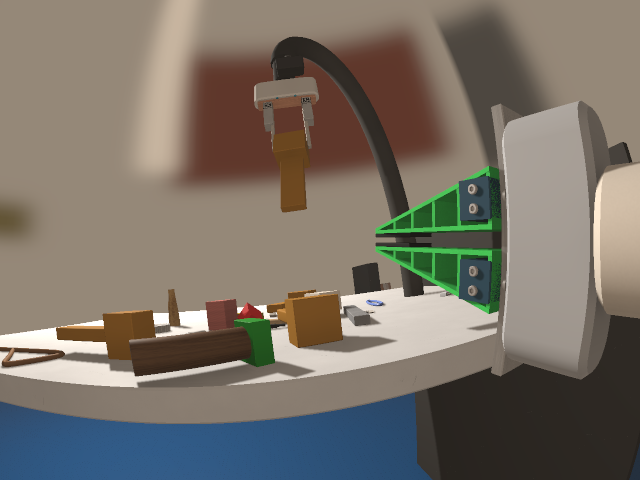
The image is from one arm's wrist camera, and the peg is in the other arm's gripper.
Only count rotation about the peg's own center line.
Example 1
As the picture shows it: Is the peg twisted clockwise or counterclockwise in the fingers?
counterclockwise
